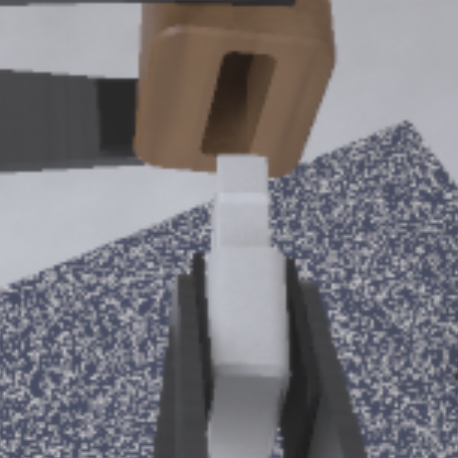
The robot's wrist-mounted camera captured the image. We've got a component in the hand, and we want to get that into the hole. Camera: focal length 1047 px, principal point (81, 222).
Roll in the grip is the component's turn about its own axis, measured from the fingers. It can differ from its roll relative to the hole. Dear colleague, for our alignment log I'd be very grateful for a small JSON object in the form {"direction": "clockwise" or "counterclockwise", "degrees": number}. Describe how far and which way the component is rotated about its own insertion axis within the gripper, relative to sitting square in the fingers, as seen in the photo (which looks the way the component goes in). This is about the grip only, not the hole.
{"direction": "counterclockwise", "degrees": 3.3}
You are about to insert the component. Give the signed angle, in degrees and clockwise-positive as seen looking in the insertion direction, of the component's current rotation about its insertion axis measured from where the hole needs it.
-6.5°
